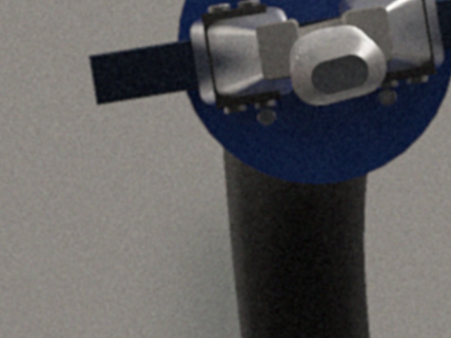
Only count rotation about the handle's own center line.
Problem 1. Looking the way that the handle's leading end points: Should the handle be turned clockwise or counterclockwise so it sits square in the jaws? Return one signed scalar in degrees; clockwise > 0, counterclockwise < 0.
-5.4
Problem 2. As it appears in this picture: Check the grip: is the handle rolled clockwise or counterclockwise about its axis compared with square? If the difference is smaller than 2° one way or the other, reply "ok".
counterclockwise
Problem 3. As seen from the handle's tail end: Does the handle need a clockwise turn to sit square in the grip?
no
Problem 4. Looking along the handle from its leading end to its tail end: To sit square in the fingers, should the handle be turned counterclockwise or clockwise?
clockwise
